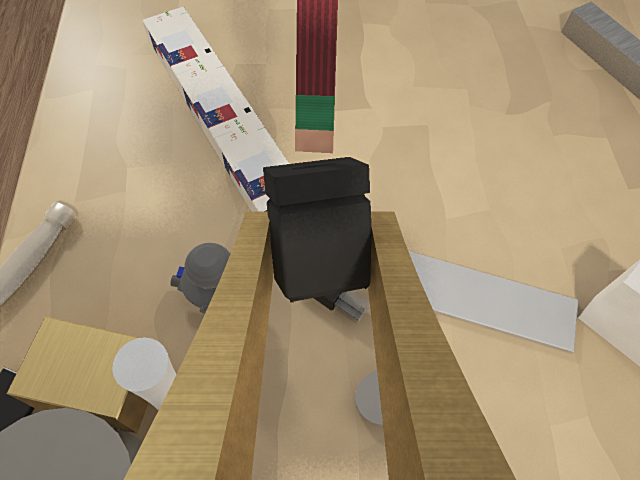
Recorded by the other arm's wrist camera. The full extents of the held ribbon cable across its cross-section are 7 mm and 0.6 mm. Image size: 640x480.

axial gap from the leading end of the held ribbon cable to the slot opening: 2 mm
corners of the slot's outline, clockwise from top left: (293,168), (333,163), (335,164), (295,169)
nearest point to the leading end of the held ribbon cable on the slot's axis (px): (313,153)
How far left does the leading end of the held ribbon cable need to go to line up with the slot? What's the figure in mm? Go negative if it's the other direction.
0
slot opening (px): (314,166)
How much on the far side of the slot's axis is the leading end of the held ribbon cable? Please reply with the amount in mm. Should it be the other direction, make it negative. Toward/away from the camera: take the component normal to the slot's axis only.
1
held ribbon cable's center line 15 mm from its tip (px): (315,65)
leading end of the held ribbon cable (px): (313,152)
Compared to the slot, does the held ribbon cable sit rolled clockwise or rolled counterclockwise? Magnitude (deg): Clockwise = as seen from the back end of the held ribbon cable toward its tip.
29 deg clockwise
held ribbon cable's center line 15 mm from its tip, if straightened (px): (307,66)
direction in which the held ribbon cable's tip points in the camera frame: [-0.03, 0.96, 0.29]
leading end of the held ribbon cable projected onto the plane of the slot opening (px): (314,164)
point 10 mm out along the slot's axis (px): (310,110)
